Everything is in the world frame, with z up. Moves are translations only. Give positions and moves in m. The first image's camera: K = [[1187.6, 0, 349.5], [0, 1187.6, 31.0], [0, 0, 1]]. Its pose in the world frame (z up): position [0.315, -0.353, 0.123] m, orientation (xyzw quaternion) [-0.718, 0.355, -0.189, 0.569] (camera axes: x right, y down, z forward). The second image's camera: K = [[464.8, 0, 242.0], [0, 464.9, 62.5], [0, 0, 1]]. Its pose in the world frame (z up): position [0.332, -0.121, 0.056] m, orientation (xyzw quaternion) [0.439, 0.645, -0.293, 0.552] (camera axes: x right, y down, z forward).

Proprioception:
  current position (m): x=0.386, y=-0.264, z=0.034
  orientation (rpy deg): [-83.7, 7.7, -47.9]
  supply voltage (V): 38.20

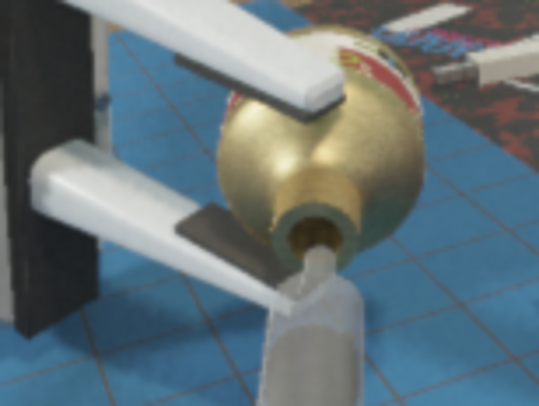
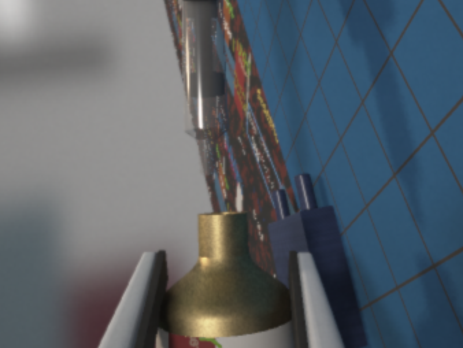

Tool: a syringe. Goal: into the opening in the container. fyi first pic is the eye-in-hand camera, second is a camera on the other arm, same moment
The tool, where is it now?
x=0.386, y=-0.264, z=0.034
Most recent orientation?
[-83.7, 7.7, -47.9]
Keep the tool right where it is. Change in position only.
x=0.000, y=0.000, z=0.000
